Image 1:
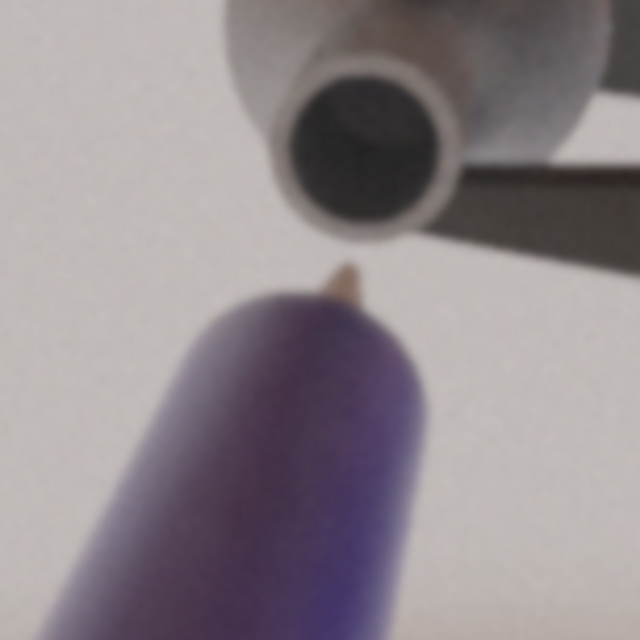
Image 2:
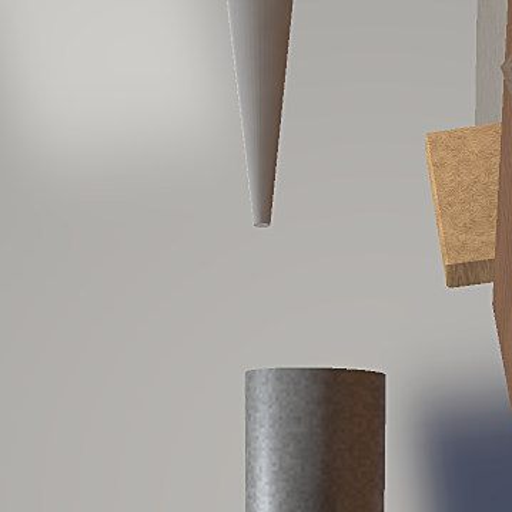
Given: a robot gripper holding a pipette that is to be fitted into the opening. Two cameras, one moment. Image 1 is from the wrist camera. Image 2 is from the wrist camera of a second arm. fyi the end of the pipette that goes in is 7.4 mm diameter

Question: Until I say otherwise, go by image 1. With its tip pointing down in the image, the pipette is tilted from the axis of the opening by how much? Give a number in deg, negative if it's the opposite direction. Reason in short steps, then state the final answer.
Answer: Tip at (349, 273)
50 mm back along its center line: (240, 585)
If it were straight, that would be at (244, 573)
The difference has a component of 12.0 px down in the image
At about 22.46 px/mm, that's 12.0 / 22.46 = 0.5 mm
Its tail end leans asin(0.5 / 50) = 1° that way, so its tip points up in the image
So: -1
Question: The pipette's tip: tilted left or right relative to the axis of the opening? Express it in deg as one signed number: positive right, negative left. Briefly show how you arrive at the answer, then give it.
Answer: Tip at (349, 273)
50 mm back along its center line: (240, 585)
If it were straight, that would be at (244, 573)
The difference has a component of 4.6 px left
At about 23.68 px/mm, that's 4.6 / 23.68 = 0.2 mm
Its tail end leans asin(0.2 / 50) = 0° that way
So: 0
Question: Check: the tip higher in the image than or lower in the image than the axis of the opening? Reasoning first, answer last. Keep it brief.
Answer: Tip at (349, 273), opening at (364, 150)
Gap along the axis ≈ 13.3 mm
Pushed straight in, it lands at (366, 223)
Its miss has a component of 72.9 px down in the image
Scale that way ≈ 14.83 px/mm
Offset = 72.9 / 14.83 = 4.9 mm
So: lower
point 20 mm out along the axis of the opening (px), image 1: (336, 220)
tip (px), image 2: (262, 225)
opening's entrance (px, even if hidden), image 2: (315, 374)
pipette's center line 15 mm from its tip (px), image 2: (260, 52)
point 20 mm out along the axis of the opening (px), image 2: (316, 148)
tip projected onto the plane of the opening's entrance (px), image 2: (262, 373)
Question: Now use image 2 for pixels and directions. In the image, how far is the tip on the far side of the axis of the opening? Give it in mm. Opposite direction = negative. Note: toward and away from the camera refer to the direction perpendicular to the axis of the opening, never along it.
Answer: 0.7
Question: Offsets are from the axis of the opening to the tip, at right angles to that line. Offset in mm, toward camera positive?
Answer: -0.7 mm
